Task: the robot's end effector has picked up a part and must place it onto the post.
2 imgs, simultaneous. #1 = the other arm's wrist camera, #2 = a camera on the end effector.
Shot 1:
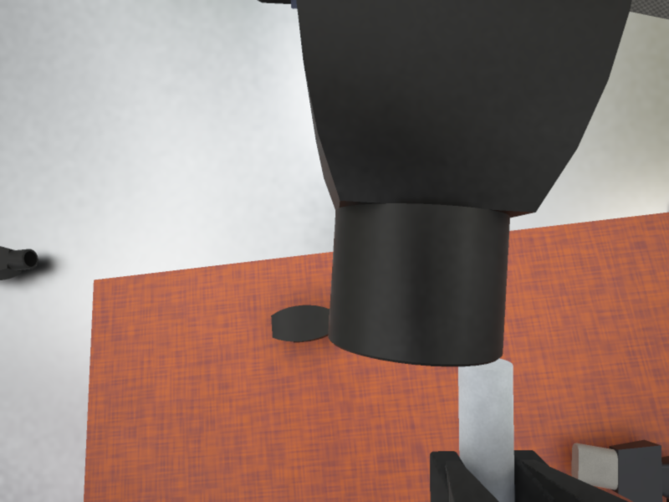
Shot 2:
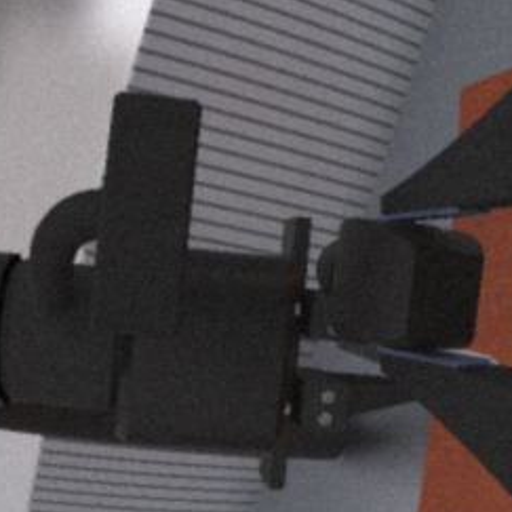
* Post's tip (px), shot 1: (484, 362)
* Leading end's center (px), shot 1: (411, 344)
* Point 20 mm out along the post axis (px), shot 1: (483, 287)
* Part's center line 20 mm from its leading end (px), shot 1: (421, 168)
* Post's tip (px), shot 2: (484, 374)
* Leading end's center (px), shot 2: (346, 270)
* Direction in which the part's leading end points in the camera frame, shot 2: [-0.18, -0.07, 0.98]
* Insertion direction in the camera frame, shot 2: [-0.18, 0.00, 0.98]
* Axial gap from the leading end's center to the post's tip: 19.2 mm
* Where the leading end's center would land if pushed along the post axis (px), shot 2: (327, 269)
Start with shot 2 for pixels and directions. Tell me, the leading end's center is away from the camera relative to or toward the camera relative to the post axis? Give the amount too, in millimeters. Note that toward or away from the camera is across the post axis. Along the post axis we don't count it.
Toward, 65.7 mm
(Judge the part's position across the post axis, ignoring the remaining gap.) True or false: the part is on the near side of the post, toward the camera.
True
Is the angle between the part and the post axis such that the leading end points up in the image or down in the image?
Up
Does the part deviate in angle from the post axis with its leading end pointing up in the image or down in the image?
Up
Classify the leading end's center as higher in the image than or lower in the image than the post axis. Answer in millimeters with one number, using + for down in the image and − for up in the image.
-23.9
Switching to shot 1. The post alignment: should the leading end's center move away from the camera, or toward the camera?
Away
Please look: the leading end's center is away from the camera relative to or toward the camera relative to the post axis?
Toward
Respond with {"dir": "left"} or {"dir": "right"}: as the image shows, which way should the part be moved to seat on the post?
{"dir": "right"}
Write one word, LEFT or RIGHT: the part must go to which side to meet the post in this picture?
RIGHT
